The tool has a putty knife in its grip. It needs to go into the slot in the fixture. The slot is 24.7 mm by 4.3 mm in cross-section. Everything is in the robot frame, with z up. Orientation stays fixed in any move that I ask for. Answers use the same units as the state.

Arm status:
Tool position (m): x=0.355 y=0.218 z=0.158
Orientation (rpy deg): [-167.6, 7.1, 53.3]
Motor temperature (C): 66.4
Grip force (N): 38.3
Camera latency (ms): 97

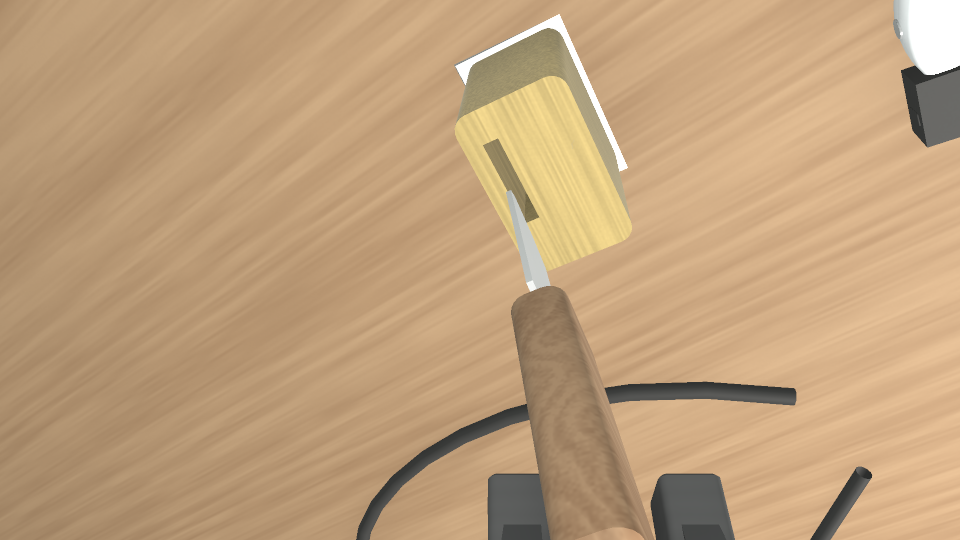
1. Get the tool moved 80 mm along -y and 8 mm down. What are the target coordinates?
x=0.355 y=0.138 z=0.150
